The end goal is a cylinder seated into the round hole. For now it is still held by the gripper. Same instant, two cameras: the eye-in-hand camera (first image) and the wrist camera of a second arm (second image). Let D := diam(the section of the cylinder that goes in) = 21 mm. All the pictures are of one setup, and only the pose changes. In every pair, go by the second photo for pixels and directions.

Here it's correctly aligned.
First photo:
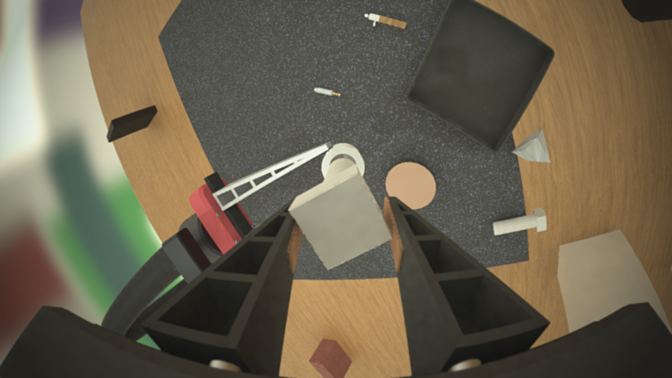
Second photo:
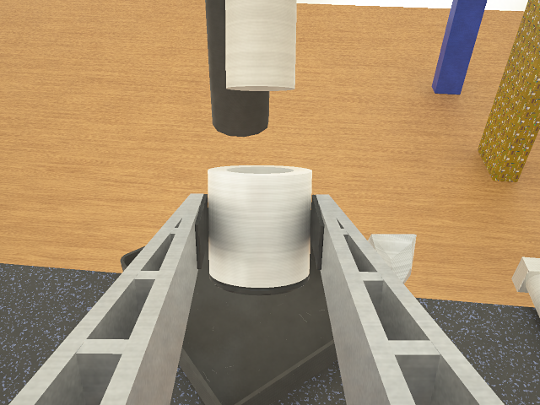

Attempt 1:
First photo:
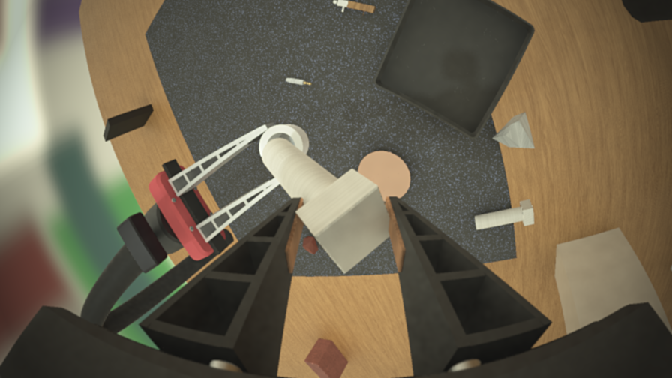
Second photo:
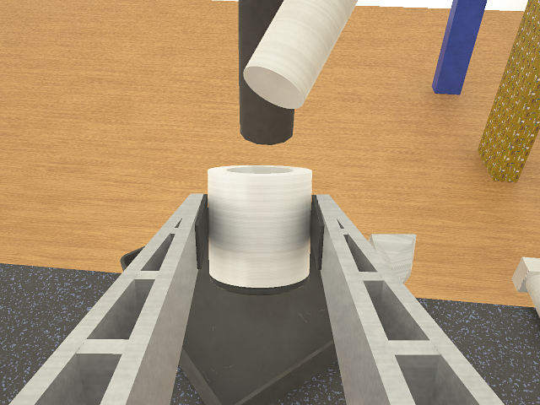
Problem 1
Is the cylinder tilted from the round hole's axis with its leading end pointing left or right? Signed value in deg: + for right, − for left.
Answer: -27
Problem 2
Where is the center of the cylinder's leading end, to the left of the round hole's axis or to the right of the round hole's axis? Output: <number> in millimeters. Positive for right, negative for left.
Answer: 3.9
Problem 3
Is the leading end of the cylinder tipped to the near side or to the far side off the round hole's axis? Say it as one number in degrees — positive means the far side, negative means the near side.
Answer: -23
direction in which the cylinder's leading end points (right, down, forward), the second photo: [-0.46, 0.87, -0.19]

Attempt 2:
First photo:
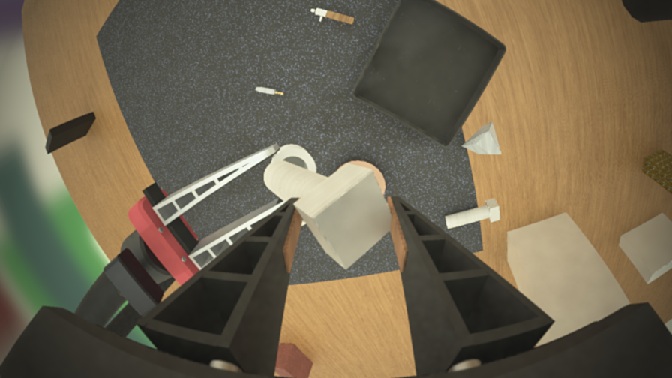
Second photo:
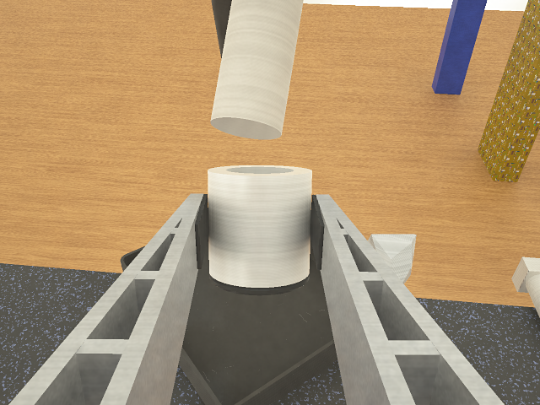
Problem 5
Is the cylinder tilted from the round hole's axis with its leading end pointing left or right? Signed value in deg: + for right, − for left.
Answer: -9
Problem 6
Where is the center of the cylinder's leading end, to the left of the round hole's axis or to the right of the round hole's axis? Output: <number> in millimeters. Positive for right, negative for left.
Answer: -4.3
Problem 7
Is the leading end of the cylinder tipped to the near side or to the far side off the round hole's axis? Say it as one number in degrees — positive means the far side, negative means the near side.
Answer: -16
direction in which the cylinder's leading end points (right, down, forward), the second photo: [-0.16, 0.98, -0.09]

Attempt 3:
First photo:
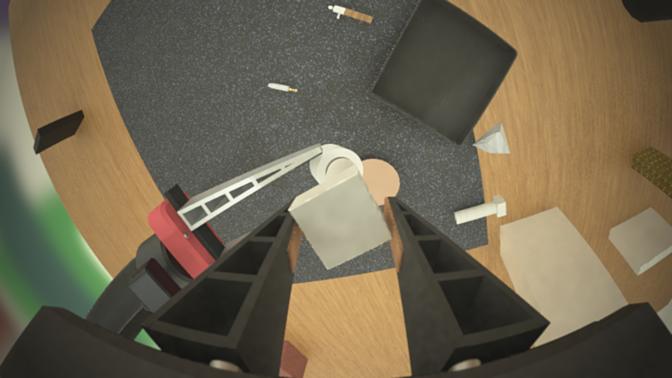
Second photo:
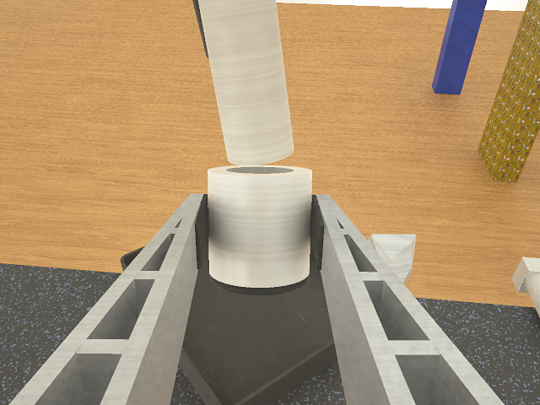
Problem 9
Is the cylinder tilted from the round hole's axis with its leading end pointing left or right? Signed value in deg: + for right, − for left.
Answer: 9
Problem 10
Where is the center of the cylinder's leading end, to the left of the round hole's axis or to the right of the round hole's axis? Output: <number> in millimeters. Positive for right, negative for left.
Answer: 0.2
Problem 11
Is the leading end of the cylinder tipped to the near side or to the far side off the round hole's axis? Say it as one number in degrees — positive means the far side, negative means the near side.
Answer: 14
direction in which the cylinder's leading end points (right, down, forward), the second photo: [0.14, 0.90, 0.41]

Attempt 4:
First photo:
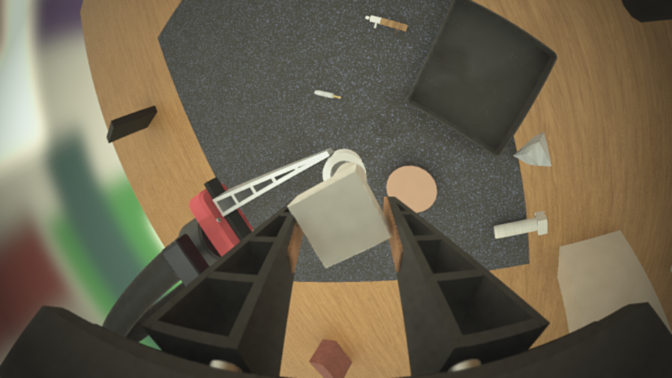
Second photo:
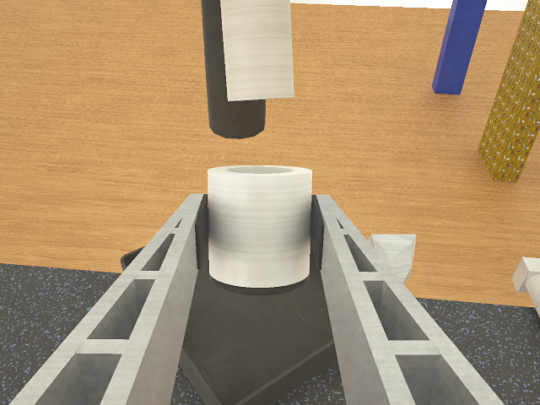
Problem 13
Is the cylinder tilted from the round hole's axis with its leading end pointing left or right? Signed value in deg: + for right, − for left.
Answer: 4
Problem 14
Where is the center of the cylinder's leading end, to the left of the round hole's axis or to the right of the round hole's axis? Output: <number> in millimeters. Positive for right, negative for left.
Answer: 0.2
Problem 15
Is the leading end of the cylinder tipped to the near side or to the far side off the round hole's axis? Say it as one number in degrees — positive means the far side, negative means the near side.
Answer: 2
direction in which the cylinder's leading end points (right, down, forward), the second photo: [0.06, 0.97, 0.23]

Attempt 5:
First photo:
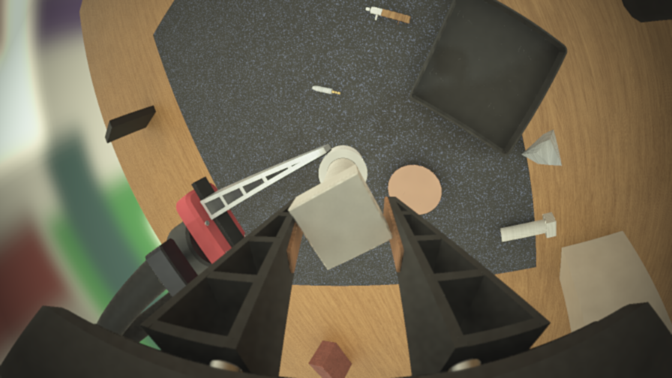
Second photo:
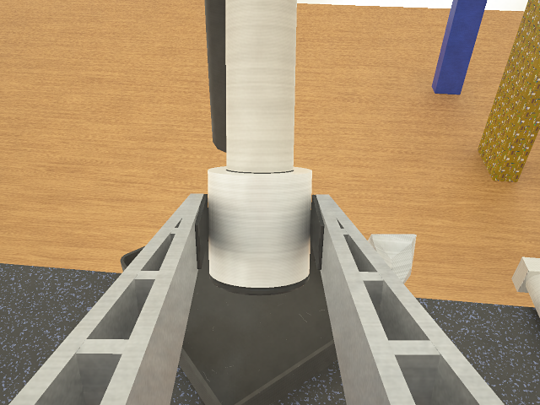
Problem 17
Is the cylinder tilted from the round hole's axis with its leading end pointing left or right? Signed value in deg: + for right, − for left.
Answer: 0
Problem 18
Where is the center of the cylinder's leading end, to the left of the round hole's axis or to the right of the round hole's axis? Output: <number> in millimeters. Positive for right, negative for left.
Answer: 0.0
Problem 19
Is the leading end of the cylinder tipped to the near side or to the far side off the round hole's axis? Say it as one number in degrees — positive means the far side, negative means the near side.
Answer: 0
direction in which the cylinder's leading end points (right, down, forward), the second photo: [-0.01, 0.98, 0.19]
